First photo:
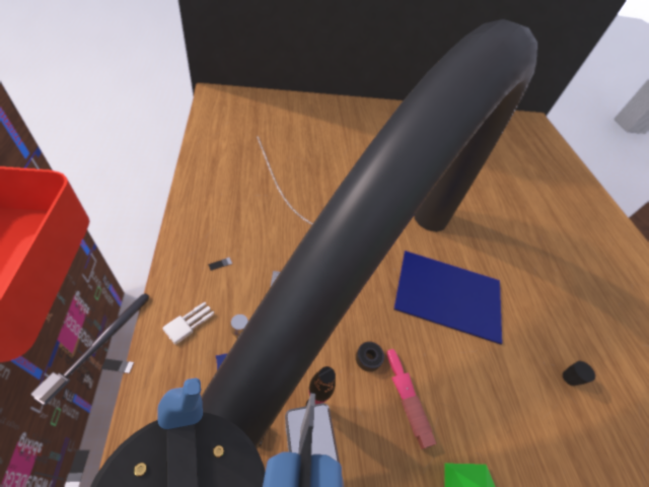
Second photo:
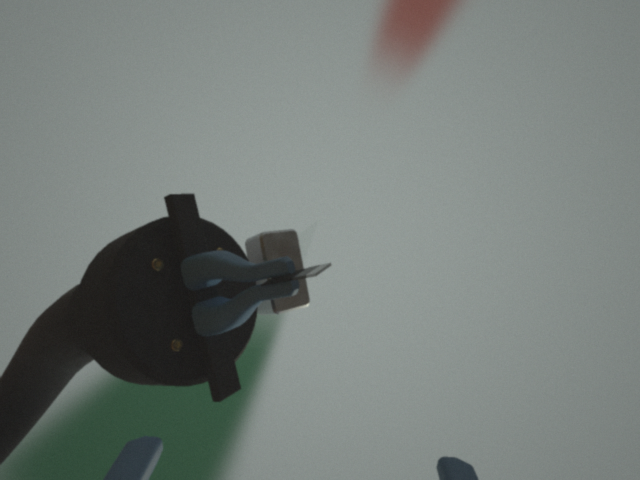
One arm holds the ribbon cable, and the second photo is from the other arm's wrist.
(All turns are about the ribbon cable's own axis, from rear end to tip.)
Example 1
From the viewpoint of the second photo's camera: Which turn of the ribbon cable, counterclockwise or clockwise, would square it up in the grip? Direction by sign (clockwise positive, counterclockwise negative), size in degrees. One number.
11
